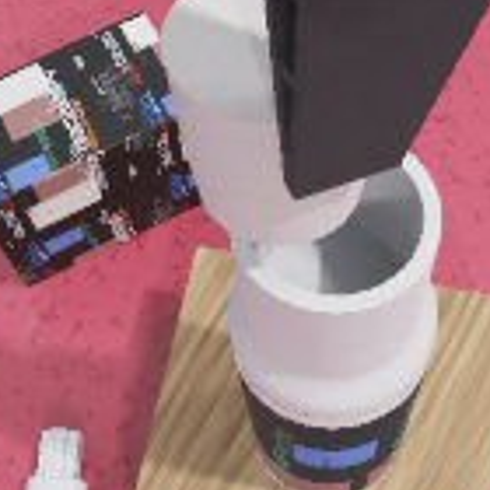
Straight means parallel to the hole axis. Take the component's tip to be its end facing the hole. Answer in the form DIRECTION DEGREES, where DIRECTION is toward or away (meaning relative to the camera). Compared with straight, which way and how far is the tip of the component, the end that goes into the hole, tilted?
toward 5.2
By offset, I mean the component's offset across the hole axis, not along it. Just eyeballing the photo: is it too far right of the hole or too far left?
It's too far left.
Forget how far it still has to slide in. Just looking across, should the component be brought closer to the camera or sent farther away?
closer
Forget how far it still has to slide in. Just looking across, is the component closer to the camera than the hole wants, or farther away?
farther away
